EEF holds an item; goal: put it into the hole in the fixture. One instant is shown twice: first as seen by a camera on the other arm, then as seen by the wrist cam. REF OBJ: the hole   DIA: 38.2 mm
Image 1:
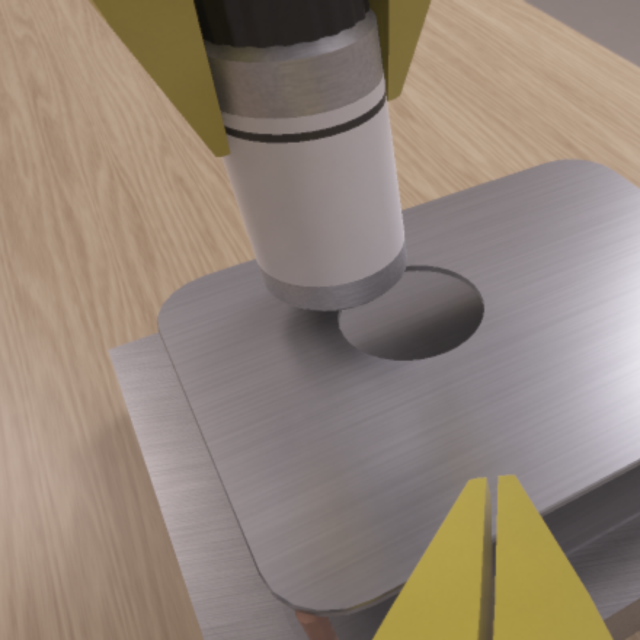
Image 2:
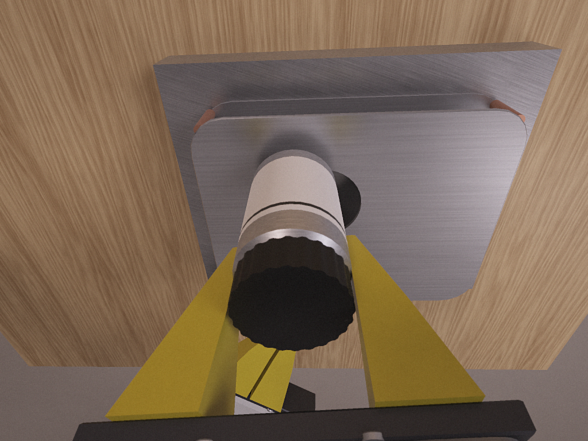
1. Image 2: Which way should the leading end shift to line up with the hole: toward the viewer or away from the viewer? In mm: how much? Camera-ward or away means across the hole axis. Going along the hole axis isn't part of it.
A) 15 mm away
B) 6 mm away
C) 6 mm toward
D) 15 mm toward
A
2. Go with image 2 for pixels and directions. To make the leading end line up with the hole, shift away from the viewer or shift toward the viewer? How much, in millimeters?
Away, 15 mm
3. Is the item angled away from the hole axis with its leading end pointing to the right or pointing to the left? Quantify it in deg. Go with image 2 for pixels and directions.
Left, 1°
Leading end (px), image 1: [337, 270]
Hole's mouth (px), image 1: [411, 309]
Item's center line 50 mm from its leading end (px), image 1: [289, 63]
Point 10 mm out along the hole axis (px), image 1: [407, 278]
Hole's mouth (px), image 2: [322, 204]
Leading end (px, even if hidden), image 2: [294, 186]
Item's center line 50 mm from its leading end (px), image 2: [292, 261]
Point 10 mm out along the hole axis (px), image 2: [323, 216]
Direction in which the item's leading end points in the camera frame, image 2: [0.01, -0.57, 0.82]
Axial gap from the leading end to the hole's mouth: 8 mm
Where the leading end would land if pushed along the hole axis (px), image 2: [294, 178]
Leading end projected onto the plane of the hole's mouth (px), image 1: [342, 295]
